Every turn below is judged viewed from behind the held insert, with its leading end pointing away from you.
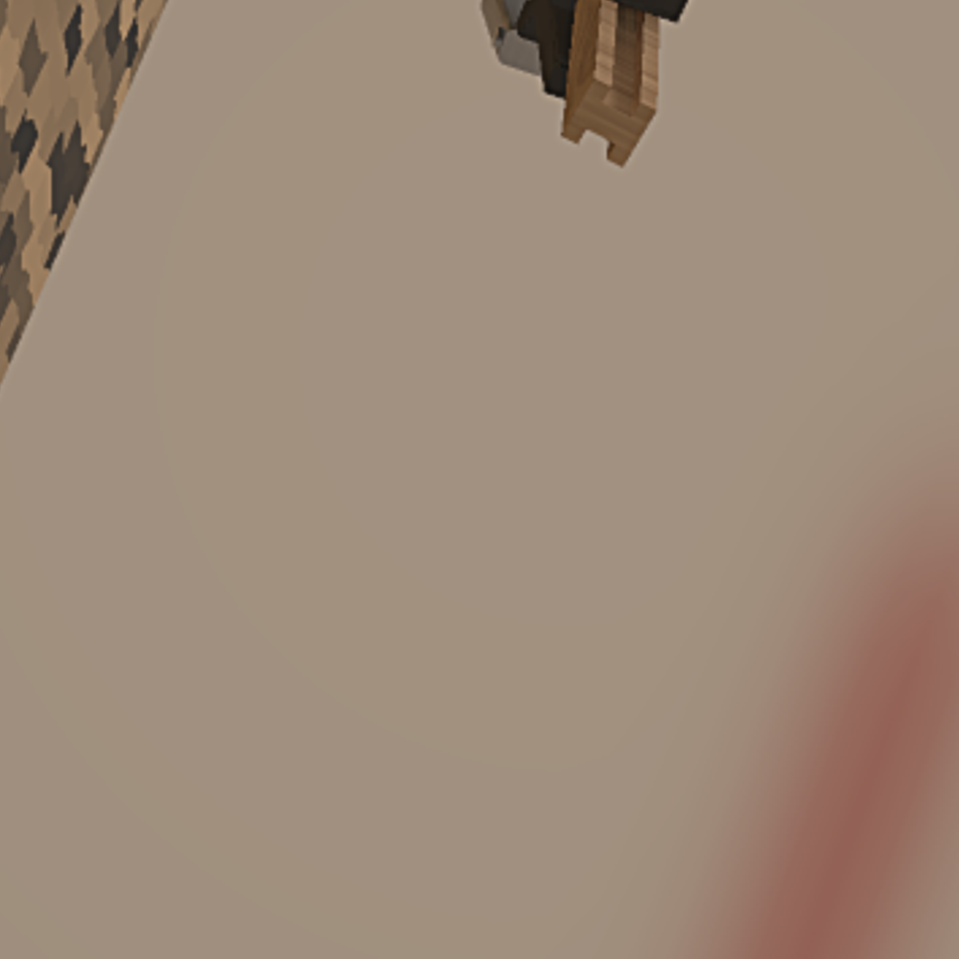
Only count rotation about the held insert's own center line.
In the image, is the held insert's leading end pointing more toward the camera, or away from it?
toward
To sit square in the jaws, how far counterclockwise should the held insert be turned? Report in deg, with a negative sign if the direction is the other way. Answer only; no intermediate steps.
-7.1
